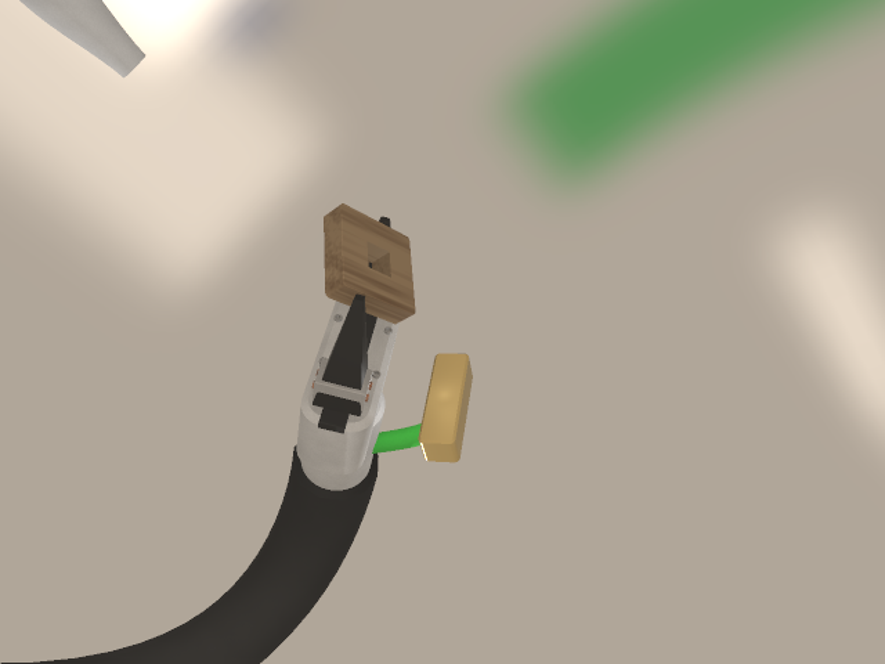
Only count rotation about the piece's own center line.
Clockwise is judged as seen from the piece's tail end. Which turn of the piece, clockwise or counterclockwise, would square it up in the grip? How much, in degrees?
Counterclockwise, 20 deg
